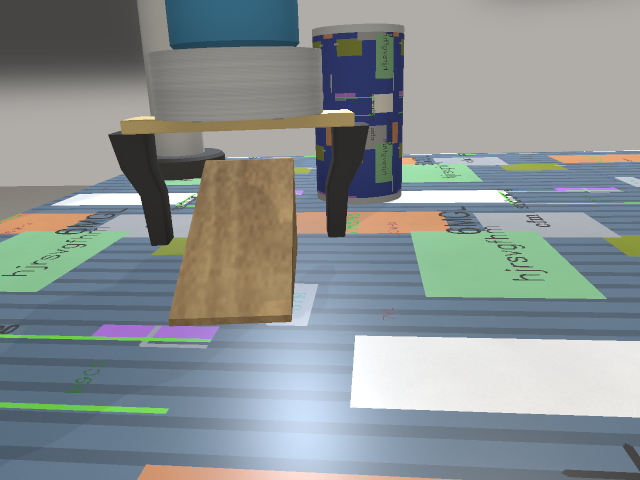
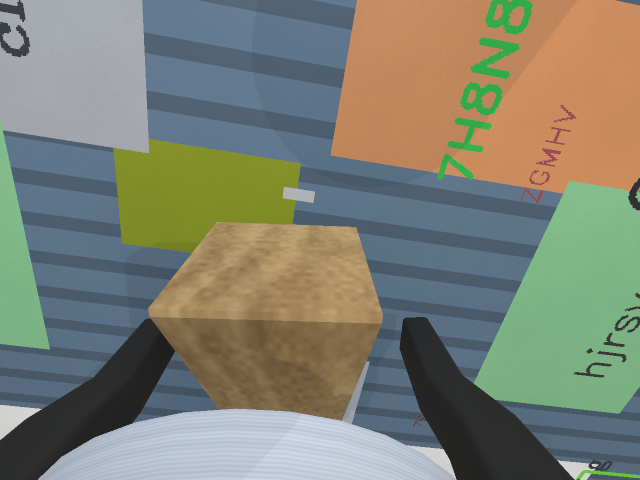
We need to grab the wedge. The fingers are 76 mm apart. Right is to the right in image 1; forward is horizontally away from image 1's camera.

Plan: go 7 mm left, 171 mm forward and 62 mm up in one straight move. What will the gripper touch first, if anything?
The can
